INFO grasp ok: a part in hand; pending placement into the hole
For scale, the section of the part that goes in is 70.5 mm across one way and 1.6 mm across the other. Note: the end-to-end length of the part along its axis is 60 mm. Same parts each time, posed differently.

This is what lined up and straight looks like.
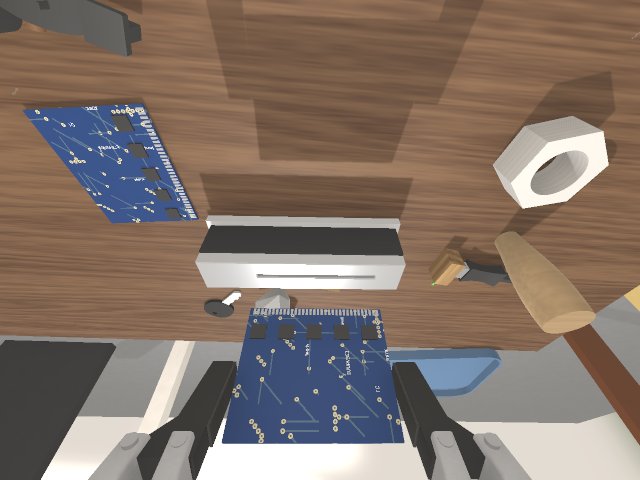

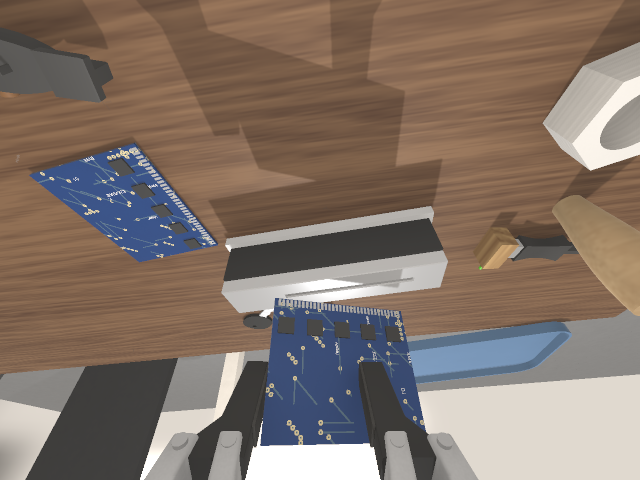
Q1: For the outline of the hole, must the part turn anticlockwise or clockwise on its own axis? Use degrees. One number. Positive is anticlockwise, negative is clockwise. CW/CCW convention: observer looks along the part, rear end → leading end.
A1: 25
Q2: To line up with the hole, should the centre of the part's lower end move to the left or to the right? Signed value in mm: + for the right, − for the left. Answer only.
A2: 5.0
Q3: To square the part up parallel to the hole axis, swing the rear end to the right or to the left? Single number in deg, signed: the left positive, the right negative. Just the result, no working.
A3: -2
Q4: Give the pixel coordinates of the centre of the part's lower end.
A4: [341, 305]

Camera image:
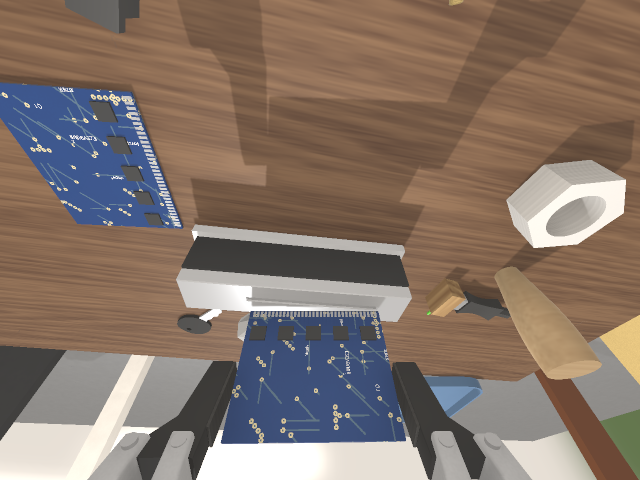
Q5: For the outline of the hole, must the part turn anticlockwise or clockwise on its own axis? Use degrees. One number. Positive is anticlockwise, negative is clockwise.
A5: -6
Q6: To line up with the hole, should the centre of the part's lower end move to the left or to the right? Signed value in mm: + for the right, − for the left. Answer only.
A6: -0.8
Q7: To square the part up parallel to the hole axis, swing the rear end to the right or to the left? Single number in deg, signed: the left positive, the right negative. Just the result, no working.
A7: 0
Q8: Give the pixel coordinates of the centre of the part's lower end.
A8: [314, 311]

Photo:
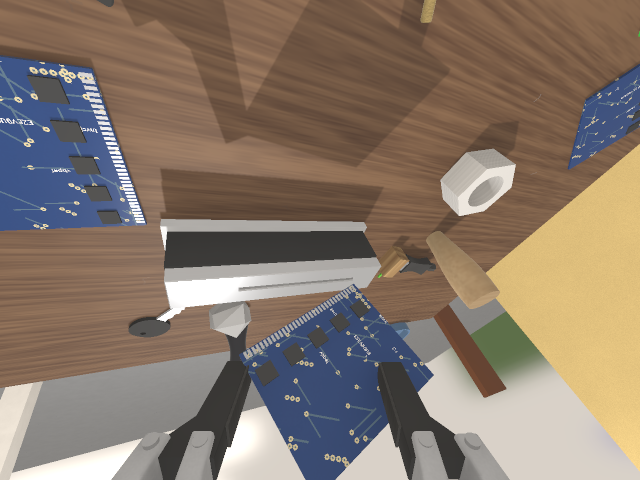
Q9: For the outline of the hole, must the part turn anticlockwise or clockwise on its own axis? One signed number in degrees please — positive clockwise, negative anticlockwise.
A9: 9
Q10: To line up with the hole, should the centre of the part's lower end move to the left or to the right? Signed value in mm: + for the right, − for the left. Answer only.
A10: 4.2
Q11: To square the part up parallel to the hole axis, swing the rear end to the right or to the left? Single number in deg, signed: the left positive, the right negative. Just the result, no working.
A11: 19
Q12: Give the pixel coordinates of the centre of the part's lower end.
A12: [303, 315]

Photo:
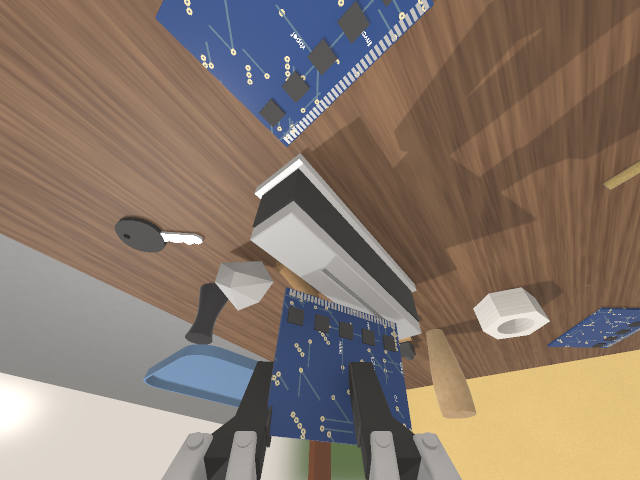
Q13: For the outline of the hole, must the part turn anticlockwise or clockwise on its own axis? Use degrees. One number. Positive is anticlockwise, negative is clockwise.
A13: -22
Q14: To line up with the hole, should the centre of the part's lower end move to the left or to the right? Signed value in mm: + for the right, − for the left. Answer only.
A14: 9.7
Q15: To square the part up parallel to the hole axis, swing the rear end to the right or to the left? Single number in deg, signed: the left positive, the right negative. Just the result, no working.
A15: -2
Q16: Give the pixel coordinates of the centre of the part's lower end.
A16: [345, 307]

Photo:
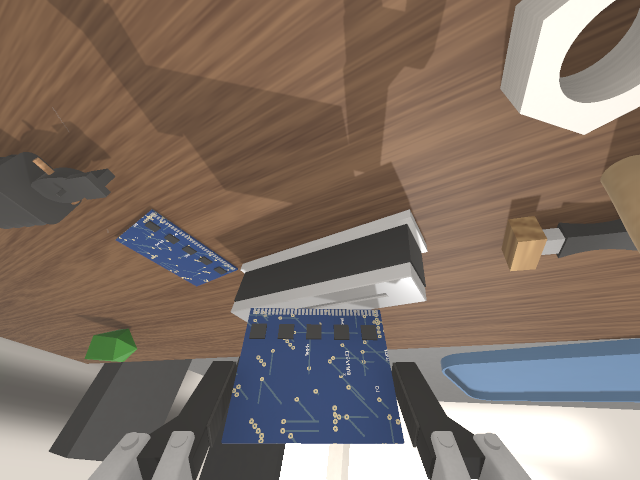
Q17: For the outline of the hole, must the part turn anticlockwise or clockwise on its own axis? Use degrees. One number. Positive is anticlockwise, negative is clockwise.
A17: 34
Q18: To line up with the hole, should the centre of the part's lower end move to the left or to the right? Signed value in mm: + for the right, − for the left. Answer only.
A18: 5.5
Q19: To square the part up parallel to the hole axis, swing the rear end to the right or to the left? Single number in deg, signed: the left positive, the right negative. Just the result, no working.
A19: 8
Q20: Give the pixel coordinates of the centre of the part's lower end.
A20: [315, 309]

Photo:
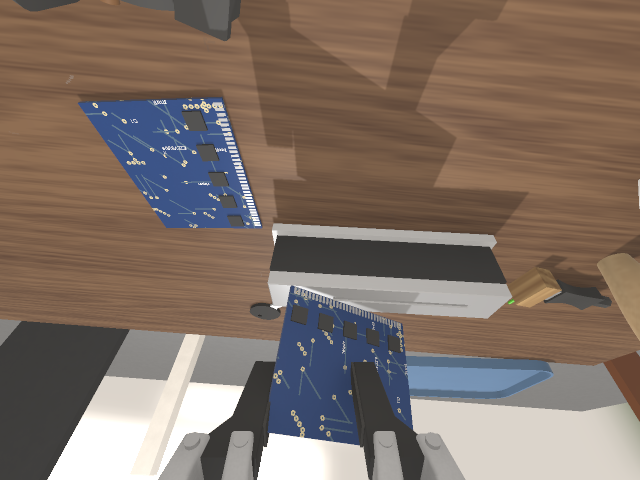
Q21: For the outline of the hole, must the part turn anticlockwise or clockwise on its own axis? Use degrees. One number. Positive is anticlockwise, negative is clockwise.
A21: 27
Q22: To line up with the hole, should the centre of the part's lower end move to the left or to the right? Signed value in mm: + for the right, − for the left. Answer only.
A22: 26.4
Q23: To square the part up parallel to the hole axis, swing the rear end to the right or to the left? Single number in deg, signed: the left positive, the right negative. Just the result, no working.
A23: -3
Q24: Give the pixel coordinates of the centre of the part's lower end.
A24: [350, 306]

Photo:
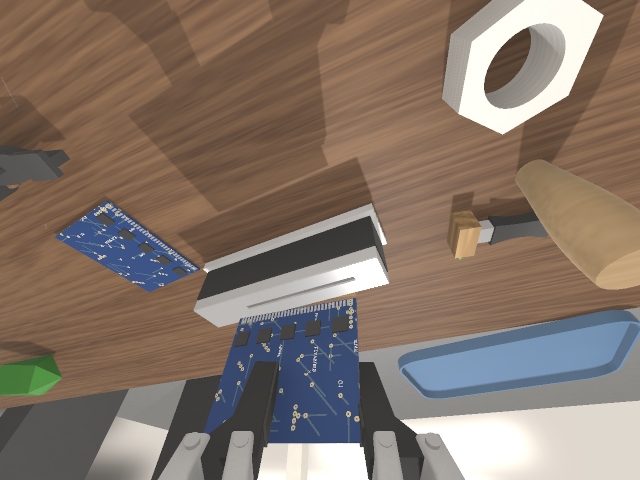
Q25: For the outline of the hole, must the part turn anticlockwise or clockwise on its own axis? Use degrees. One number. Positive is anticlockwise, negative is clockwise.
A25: 3
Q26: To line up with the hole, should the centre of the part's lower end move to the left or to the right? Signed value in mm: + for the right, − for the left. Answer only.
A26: 0.6
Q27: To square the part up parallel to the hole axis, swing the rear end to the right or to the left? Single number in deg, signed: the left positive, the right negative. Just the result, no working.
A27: -3
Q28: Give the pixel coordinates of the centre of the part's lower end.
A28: [294, 309]
